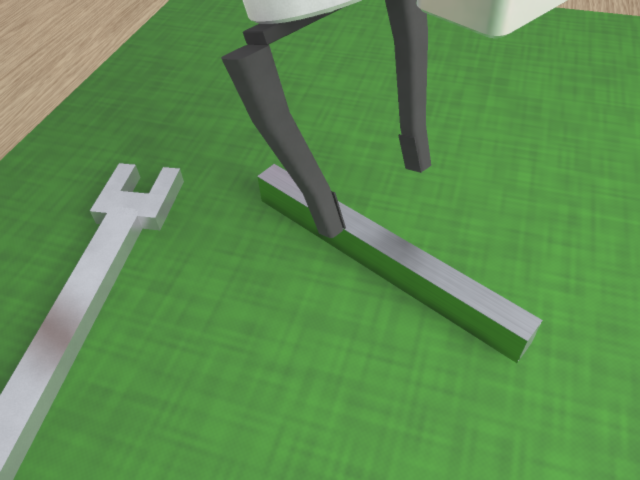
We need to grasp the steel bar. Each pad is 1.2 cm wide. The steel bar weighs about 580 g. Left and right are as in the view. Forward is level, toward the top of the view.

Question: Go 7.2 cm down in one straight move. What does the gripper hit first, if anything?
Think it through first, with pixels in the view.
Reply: Path of the gripper's tip: [377, 197] to [373, 274]
Height above the table: 5.2 cm to -2.0 cm
After 5.1 cm, a finger hits the table at [329, 281].
Answer: The table
